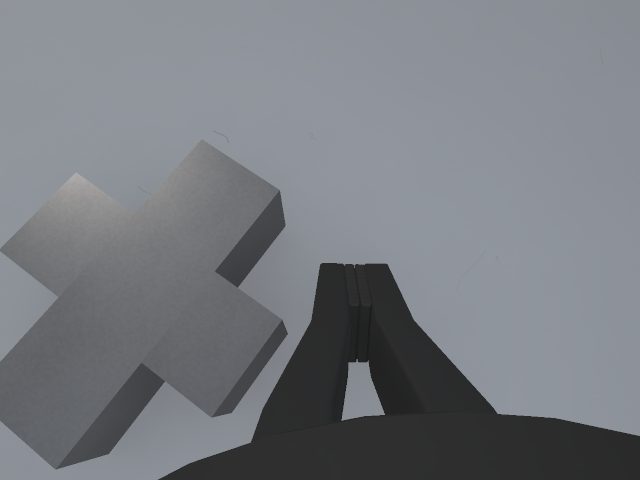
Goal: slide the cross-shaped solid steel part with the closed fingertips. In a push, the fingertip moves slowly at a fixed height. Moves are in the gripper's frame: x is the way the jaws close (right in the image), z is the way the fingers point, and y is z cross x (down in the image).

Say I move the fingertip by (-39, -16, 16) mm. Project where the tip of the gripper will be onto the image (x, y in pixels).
(206, 207)

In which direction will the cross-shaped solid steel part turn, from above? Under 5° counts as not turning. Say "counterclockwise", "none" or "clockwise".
counterclockwise
